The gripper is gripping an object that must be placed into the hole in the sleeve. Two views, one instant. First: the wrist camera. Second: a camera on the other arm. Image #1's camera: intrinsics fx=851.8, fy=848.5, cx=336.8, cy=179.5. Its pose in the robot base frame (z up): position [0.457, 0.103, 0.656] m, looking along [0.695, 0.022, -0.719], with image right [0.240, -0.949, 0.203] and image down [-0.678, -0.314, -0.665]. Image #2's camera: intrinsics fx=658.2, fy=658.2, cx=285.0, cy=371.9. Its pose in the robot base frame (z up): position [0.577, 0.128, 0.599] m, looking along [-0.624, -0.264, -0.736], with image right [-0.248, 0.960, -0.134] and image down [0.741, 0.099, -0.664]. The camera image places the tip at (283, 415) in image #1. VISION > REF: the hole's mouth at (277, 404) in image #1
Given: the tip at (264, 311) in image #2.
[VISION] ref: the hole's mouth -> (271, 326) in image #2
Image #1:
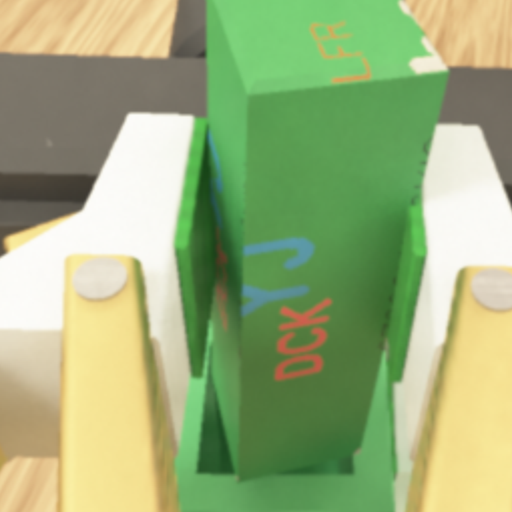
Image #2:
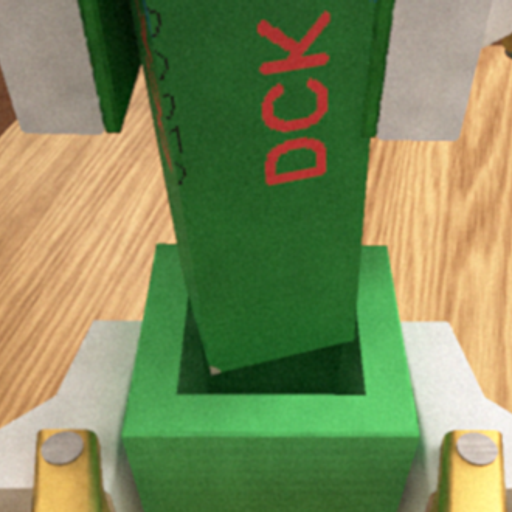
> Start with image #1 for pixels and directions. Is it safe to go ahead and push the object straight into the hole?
No. Tilt the object's tail end 2° left, pivoting on its tip. Turn it 16° clockwise, as seen from its tail end. Move the object 2.1 mm to the far side. Then push it straight in.
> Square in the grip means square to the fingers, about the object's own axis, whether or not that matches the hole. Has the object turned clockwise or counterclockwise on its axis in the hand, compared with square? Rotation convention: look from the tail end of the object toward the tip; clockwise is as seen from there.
counterclockwise
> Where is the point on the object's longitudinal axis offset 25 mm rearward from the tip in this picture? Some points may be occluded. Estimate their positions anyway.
(293, 313)
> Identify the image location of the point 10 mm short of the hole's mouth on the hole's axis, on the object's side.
(278, 367)
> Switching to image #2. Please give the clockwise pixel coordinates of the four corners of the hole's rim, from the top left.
(191, 267), (352, 268), (366, 395), (176, 394)
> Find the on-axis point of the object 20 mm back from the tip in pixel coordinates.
(255, 176)
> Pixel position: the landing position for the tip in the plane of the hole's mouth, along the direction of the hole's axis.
(264, 314)
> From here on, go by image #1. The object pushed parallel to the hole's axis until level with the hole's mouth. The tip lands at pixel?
(283, 417)
